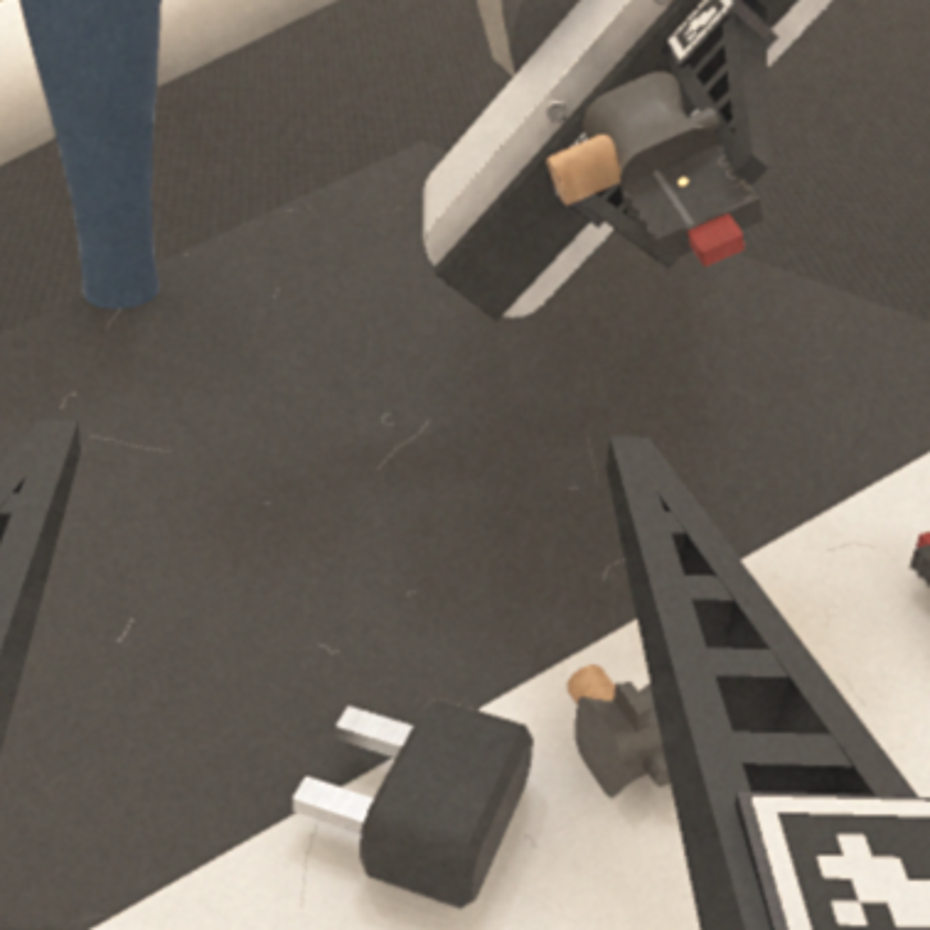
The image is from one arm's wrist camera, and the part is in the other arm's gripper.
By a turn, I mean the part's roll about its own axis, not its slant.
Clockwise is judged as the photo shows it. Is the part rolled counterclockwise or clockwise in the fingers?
clockwise
